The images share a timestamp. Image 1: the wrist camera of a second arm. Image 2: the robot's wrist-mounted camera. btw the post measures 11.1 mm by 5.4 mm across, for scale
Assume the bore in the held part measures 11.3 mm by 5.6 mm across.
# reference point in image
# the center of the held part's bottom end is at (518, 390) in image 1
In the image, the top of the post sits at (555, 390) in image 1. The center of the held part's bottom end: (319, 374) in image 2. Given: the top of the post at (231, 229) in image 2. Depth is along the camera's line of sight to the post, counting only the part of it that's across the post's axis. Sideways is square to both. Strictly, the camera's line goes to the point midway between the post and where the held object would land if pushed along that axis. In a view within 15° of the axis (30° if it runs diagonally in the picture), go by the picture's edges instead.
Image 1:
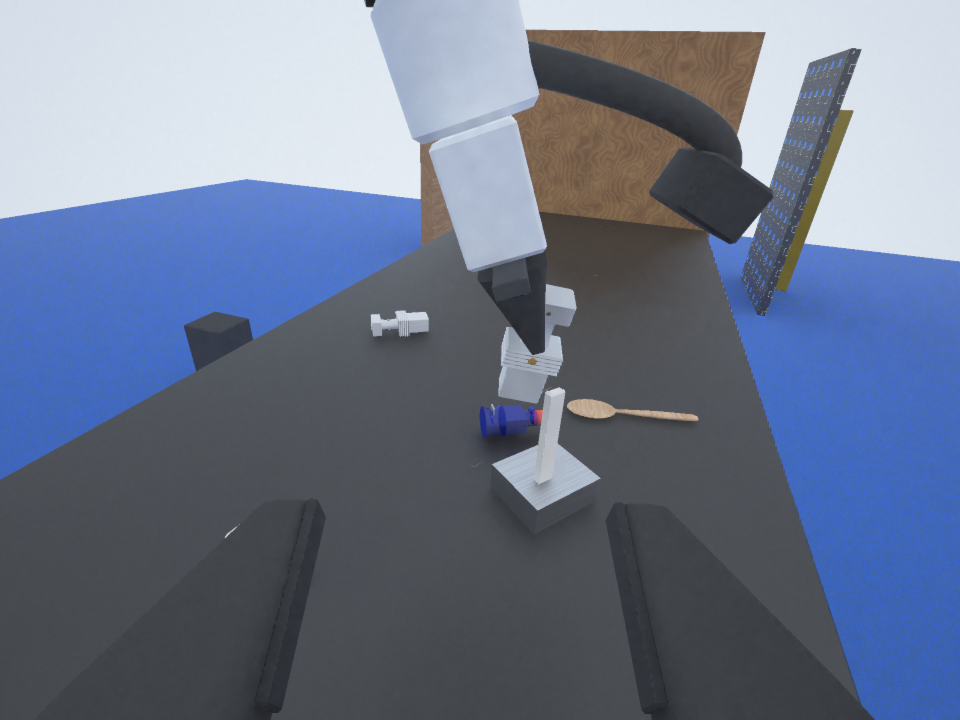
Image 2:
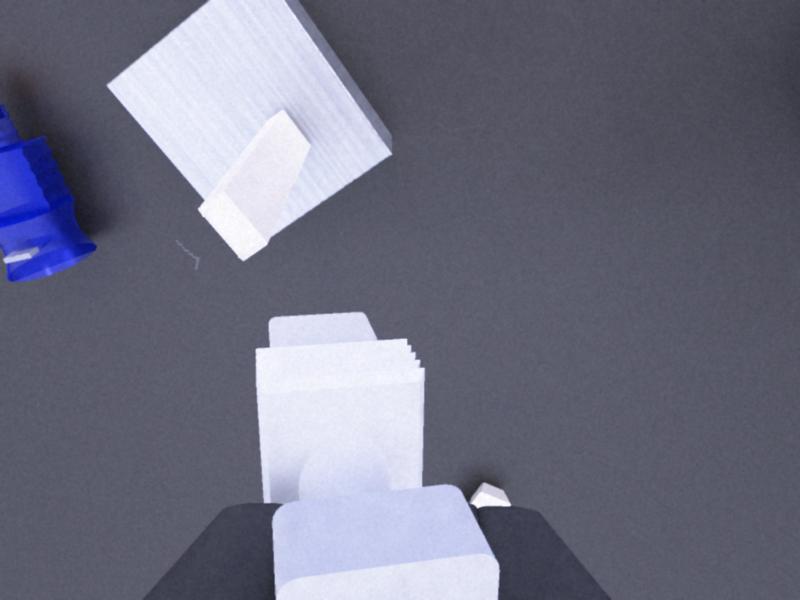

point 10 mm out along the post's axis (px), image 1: (557, 375)
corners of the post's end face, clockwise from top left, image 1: (546, 390), (559, 386), (564, 389), (551, 394)
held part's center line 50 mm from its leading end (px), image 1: (543, 315)
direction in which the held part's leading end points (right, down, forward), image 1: [-0.19, 0.75, 0.63]
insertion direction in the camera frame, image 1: [-0.05, 0.88, 0.48]
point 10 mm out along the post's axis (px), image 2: (217, 253)
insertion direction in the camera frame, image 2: [-0.01, -0.45, 0.89]
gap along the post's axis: 7.3 mm
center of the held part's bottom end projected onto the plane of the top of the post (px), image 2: (323, 352)
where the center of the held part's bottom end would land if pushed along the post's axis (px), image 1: (516, 401)
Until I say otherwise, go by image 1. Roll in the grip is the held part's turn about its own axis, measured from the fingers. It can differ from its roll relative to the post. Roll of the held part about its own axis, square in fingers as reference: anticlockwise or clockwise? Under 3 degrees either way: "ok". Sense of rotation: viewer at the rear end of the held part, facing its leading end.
ok
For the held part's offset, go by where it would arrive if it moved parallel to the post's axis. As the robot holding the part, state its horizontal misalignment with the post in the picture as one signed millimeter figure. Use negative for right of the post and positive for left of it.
+20.7 mm
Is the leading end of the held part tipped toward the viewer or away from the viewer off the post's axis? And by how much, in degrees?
away, 10 degrees
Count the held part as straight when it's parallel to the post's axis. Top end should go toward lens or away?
away
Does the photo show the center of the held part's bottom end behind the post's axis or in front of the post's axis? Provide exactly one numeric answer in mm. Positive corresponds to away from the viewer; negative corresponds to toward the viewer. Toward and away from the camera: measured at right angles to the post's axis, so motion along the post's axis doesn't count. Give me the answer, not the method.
-17.1
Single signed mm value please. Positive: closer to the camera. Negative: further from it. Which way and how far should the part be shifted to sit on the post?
-17.1
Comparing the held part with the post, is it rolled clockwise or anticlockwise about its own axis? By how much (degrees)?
clockwise, 36 degrees
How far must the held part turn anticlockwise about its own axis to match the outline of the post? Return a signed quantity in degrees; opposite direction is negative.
+36
